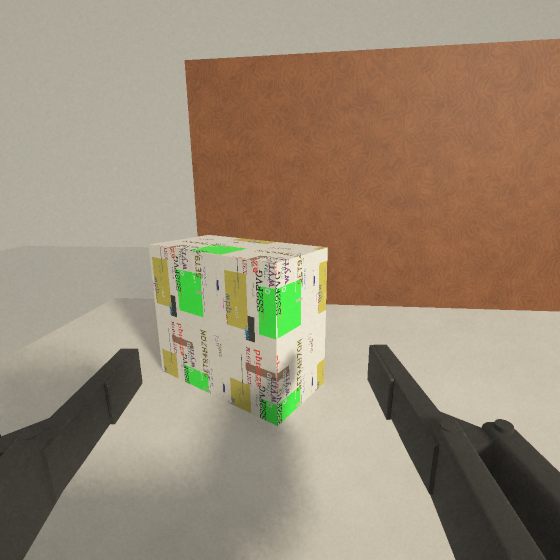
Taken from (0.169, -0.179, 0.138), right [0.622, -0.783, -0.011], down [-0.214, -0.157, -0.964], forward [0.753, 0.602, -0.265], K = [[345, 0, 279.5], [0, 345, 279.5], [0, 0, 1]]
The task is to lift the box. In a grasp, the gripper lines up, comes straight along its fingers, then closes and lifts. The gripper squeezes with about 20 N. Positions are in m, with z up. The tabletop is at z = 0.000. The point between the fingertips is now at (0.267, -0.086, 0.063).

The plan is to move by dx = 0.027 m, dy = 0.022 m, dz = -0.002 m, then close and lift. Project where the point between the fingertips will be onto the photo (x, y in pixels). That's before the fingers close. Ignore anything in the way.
(259, 335)

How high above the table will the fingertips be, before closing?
0.061 m

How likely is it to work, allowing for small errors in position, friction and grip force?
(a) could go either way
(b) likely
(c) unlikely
c

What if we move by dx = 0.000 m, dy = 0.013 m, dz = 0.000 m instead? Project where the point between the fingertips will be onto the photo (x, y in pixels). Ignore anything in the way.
(234, 355)

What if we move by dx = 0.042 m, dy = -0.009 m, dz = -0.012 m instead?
(323, 358)
